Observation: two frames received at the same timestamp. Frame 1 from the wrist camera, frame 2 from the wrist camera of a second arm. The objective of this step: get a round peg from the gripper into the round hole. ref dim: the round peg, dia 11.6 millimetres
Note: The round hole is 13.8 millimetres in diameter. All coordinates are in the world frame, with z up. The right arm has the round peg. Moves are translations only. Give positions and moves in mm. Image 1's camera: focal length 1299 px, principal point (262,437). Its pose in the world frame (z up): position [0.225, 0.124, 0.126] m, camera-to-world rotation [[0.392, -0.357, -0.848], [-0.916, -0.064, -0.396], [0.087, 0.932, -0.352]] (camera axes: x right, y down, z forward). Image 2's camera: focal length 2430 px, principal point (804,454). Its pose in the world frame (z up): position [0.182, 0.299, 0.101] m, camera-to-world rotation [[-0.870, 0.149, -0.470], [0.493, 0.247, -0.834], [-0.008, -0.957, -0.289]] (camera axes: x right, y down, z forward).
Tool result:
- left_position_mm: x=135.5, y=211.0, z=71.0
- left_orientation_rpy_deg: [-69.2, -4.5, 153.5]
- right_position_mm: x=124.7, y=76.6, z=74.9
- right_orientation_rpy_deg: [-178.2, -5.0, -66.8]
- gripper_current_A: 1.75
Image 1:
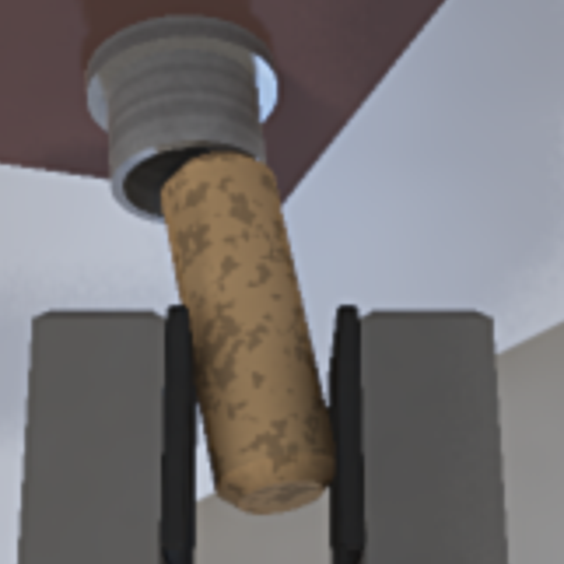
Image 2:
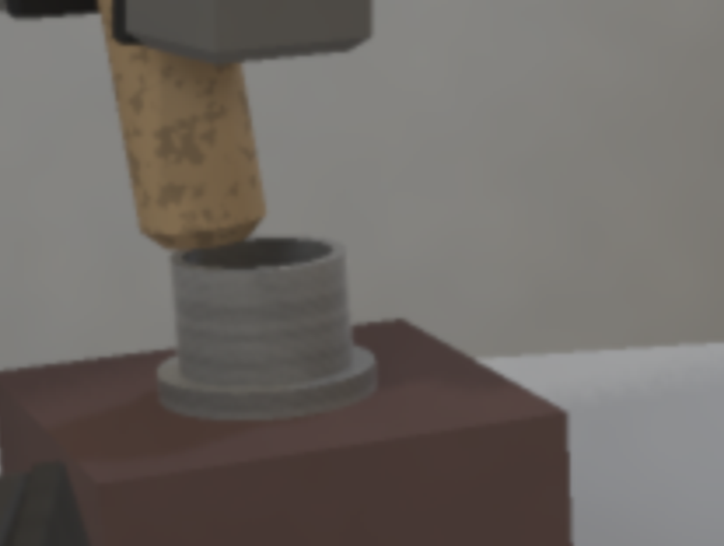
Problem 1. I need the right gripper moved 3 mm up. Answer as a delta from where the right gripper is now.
x=0.0, y=0.0, z=3.0
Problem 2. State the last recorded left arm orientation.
[-69.2, -4.5, 153.5]
